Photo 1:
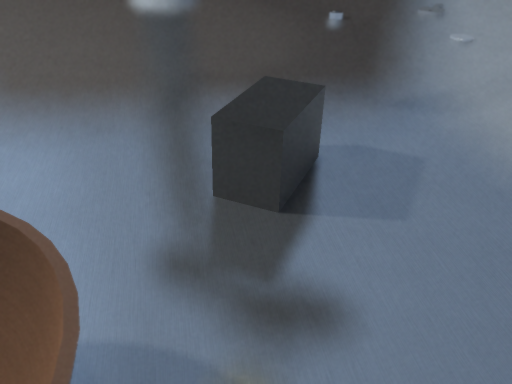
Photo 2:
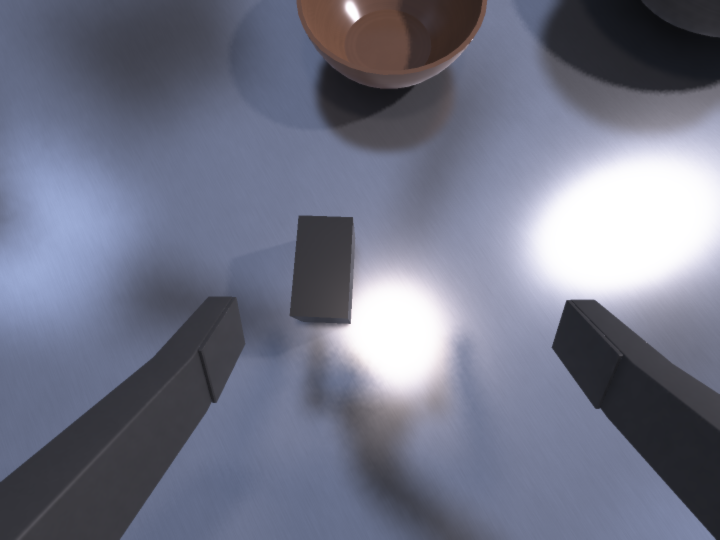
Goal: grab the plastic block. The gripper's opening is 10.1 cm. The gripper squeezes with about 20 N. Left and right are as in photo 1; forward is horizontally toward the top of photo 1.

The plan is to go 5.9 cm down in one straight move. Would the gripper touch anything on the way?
No.
